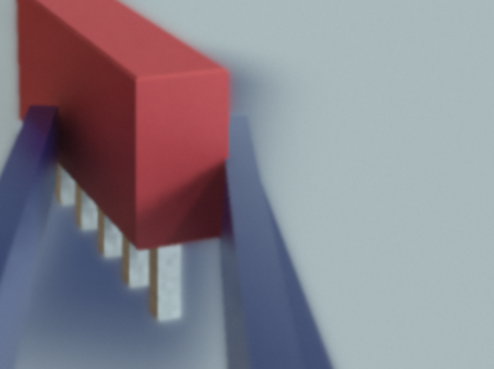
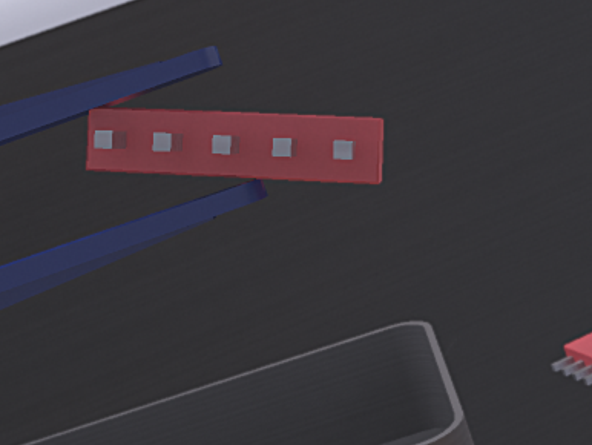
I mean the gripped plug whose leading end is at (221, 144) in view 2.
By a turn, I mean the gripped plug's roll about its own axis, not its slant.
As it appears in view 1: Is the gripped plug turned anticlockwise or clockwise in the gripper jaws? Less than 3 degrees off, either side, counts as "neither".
Anticlockwise

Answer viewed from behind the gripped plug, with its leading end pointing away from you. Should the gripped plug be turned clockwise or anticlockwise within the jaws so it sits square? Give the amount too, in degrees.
Clockwise, 21 degrees

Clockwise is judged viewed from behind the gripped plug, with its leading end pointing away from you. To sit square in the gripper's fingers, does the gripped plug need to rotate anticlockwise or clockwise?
Clockwise
